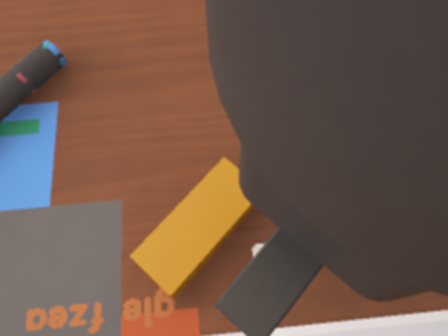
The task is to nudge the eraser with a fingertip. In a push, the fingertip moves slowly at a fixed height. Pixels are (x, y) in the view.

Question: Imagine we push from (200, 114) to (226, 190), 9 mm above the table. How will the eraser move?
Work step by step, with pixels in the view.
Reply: In the view, it goes mostly down.
The center of mass is at (199, 225).
The push's line passes right of the center of mass.
Pushing down, right of the center of mass, turns it clockwise.
Answer: It slides, and turns clockwise by about 25° (seen from above).
